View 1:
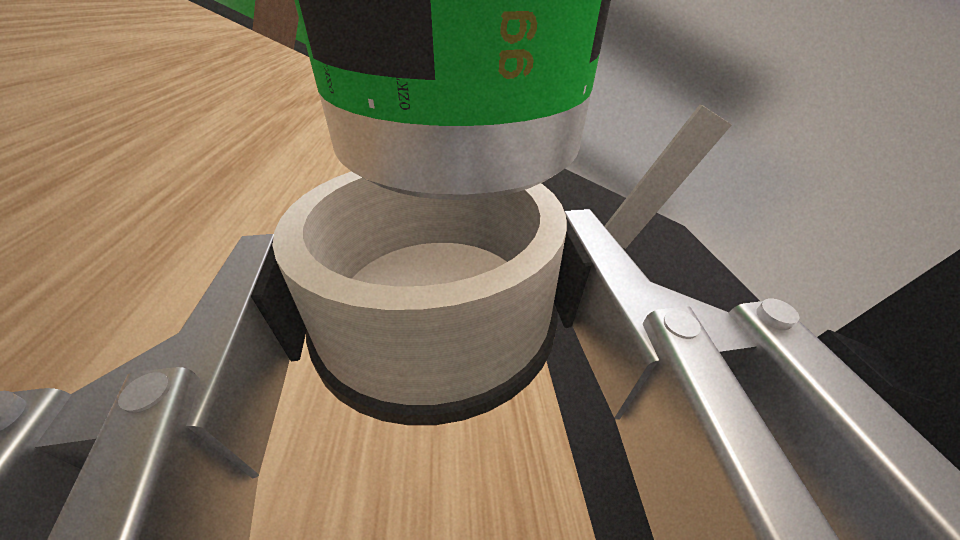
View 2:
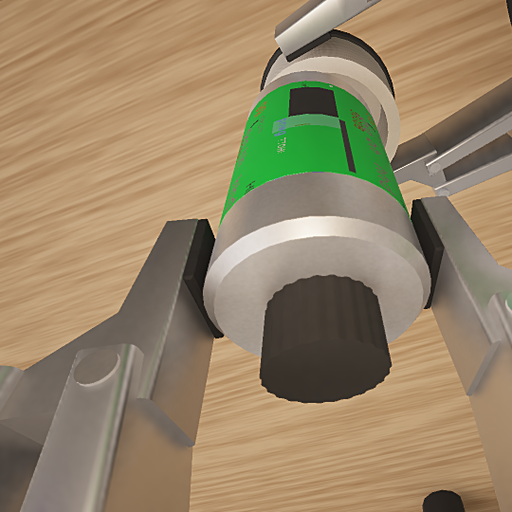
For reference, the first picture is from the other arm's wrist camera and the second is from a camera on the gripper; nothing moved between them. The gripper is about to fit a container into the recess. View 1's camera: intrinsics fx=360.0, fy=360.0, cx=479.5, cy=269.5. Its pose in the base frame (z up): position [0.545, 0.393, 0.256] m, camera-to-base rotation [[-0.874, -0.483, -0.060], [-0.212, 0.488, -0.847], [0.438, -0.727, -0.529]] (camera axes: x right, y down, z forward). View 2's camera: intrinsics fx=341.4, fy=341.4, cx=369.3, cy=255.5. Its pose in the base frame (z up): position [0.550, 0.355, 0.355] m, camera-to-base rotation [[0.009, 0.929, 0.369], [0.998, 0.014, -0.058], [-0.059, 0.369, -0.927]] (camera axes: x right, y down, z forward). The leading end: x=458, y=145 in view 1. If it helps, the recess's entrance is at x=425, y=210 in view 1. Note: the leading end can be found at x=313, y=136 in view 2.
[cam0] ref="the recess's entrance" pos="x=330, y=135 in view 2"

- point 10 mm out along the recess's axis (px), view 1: x=419, y=158
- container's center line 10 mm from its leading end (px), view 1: x=457, y=82
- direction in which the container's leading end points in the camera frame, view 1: [-0.02, 0.75, 0.66]
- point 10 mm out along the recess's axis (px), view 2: x=330, y=149
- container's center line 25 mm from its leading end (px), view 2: x=315, y=177
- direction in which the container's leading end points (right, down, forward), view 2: [-0.14, -0.69, 0.71]
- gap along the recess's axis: 11 mm
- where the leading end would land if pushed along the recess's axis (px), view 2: x=313, y=122
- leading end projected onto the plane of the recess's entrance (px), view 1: x=460, y=200

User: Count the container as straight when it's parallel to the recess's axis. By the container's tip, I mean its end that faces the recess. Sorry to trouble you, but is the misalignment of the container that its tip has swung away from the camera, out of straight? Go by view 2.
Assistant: Yes

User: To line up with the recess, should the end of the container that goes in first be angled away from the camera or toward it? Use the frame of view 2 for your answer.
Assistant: toward

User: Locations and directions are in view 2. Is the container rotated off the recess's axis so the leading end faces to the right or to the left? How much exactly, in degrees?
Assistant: 2° left

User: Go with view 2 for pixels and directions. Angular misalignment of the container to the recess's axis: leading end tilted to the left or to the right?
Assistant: left

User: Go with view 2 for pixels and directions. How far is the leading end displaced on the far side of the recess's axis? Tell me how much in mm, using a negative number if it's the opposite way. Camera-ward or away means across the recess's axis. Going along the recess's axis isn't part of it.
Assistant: -5

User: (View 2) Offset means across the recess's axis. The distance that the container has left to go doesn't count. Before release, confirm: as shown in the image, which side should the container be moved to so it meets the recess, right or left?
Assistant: Right

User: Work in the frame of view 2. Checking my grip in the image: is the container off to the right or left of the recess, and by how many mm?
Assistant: Left, 6 mm
